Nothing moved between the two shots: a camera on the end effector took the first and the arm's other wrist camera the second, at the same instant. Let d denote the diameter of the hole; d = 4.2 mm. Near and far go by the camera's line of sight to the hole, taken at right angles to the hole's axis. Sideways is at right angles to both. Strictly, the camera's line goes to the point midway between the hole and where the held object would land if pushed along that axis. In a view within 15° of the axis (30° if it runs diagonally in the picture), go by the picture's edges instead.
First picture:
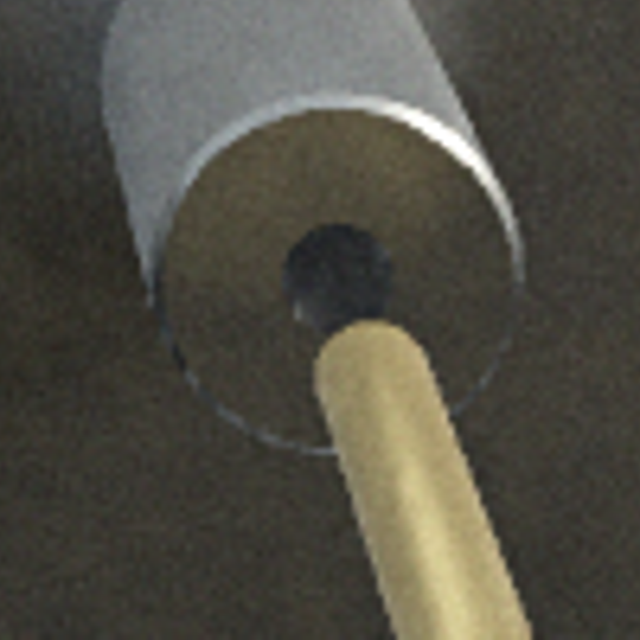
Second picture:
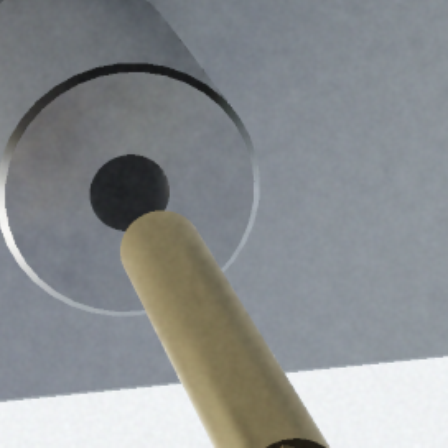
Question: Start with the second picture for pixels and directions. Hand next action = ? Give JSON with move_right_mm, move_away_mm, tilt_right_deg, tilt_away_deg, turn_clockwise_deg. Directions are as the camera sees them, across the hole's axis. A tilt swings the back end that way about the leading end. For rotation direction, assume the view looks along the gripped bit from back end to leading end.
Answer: {"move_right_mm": -0.1, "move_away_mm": 0.0, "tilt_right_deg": 0, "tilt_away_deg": 0, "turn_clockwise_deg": 0}
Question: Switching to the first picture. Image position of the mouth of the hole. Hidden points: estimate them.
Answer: [337, 278]
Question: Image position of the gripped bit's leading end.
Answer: [370, 372]
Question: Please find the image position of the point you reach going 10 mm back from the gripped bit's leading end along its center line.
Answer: [418, 508]
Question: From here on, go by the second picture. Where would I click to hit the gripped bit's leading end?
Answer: [159, 246]
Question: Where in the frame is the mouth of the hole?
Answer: [129, 193]
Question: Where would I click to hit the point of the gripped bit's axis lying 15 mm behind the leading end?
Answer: [230, 376]
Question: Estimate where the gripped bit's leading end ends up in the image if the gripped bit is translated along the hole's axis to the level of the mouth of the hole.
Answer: [130, 192]
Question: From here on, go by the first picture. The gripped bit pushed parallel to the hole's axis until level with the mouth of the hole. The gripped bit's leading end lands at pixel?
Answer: [336, 279]
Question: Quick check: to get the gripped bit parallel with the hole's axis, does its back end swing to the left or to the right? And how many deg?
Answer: 0°
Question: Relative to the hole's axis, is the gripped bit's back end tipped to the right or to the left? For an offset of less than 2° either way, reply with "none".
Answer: none
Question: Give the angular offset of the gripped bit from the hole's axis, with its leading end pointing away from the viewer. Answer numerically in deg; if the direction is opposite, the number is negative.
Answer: 0
